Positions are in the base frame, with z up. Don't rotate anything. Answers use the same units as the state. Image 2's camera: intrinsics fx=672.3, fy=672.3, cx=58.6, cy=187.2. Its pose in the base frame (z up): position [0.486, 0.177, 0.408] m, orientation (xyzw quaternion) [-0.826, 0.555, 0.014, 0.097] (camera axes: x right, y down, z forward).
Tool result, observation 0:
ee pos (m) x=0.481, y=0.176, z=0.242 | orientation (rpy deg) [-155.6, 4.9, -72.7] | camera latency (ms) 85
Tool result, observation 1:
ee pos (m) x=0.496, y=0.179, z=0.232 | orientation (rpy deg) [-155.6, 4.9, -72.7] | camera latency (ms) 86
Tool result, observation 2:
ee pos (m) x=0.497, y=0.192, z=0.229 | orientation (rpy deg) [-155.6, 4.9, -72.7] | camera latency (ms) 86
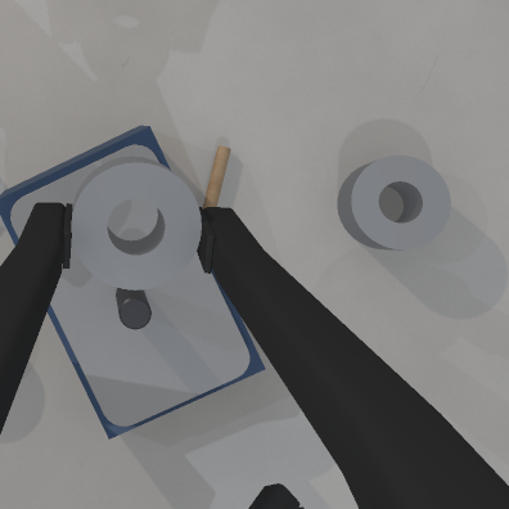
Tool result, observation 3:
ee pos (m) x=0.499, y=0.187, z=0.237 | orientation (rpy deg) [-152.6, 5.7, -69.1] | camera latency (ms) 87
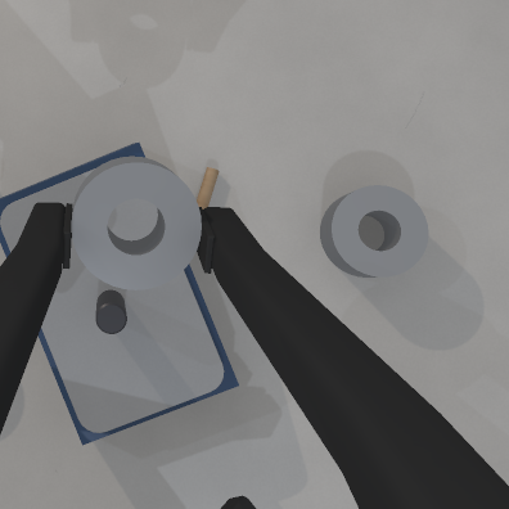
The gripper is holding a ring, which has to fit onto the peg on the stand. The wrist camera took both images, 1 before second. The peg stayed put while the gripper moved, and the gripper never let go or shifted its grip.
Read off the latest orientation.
[-152.6, 5.7, -69.1]
